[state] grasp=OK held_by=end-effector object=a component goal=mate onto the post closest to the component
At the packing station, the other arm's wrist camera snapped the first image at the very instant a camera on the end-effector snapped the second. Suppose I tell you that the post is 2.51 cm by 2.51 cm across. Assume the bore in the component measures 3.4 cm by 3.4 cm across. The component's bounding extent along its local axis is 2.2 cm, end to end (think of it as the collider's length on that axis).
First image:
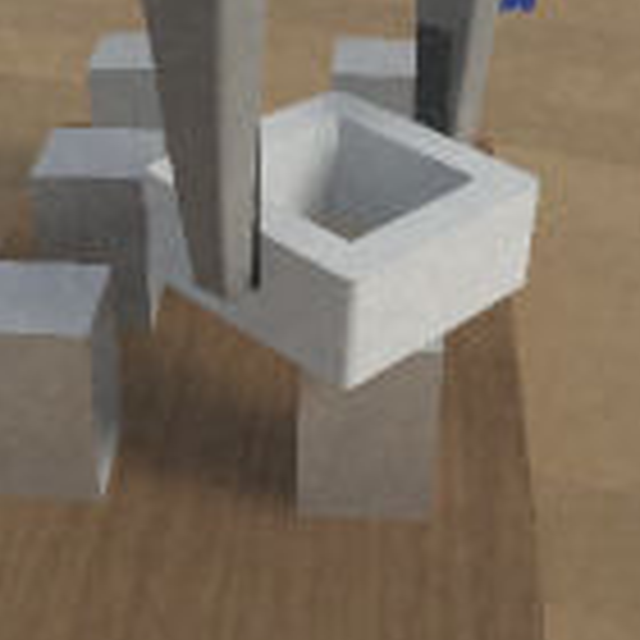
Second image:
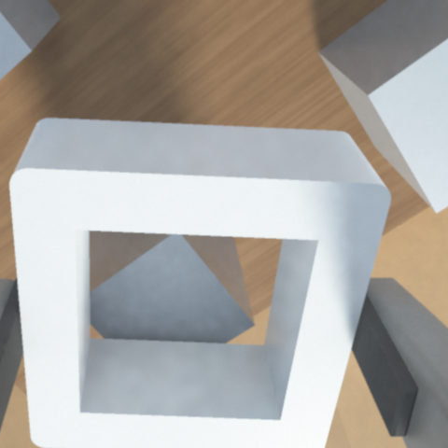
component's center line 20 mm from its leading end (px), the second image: (187, 328)
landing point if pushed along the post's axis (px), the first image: (337, 282)
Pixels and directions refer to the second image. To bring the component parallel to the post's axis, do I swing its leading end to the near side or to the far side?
far side
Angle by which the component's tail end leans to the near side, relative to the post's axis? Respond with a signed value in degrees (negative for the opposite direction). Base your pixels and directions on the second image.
-3
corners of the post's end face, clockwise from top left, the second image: (71, 305), (177, 230), (255, 325), (152, 388)
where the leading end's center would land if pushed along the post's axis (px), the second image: (183, 262)
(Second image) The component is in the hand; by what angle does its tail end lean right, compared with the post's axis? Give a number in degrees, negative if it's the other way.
0
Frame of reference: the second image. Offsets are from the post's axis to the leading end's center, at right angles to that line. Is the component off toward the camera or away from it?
toward
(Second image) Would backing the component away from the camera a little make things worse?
No
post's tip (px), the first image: (373, 311)
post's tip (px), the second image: (164, 315)
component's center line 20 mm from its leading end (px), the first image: (344, 181)
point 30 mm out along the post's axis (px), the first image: (379, 160)
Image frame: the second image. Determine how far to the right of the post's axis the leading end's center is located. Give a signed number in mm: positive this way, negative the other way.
4.0
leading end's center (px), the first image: (337, 276)
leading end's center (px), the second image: (183, 265)
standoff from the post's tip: 1.3 mm
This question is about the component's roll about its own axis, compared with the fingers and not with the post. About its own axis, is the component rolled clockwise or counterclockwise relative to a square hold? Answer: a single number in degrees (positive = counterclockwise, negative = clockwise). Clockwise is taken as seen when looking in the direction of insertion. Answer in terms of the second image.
-3
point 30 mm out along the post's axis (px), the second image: (166, 415)
